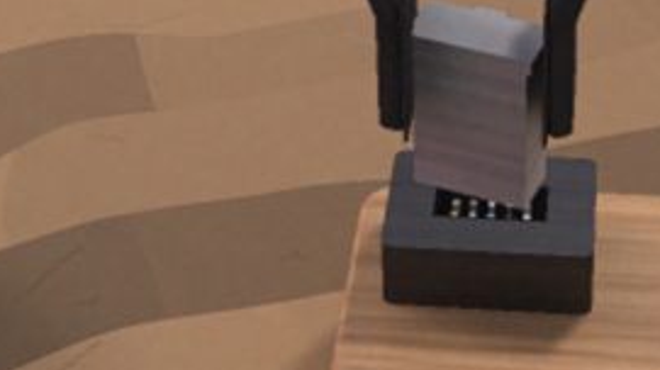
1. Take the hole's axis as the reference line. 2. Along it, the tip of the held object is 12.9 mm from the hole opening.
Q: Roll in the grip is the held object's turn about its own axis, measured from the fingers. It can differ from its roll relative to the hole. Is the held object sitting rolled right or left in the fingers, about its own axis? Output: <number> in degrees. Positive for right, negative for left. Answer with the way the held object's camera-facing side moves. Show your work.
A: Across its tip, its midline runs from (425, 165) to (535, 193)
Square in the fingers, that would run from (421, 176) to (539, 182)
So it's rolled about 18° left
Final answer: -18
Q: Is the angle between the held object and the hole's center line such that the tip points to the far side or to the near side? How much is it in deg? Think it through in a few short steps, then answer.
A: Tip at (480, 179)
20 mm back along its center line: (479, 55)
If it were straight, that would be at (479, 55)
The difference has a component of 0.0 px to the near side
At about 4.64 px/mm, that's 0.0 / 4.64 = 0.0 mm
Its upper end leans asin(0.0 / 20) = 0° that way
Final answer: 0°
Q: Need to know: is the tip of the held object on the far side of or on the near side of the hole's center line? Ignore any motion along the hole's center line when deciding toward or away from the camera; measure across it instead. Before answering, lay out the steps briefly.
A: Tip at (480, 179), hole at (491, 201)
Gap along the axis ≈ 12.9 mm
Pushed straight in, it lands at (480, 254)
Its miss has a component of 53.6 px to the near side
Scale that way ≈ 4.81 px/mm
Offset = 53.6 / 4.81 = 11.1 mm
Final answer: near side
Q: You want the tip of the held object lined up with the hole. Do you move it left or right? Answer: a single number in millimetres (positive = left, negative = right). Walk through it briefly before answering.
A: Tip at (480, 179), hole at (491, 201)
Gap along the axis ≈ 12.9 mm
Pushed straight in, it lands at (480, 254)
Its miss has a component of 10.9 px left
Scale that way ≈ 7.33 px/mm
Offset = 10.9 / 7.33 = 1.5 mm
Final answer: -1.5
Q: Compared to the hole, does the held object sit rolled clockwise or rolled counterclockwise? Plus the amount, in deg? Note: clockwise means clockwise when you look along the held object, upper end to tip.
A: 18° clockwise
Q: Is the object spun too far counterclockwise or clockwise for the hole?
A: Clockwise
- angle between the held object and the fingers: 0°
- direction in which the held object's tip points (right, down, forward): [0.03, 0.86, 0.51]
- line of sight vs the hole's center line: 50°
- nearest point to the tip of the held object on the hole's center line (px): (490, 127)
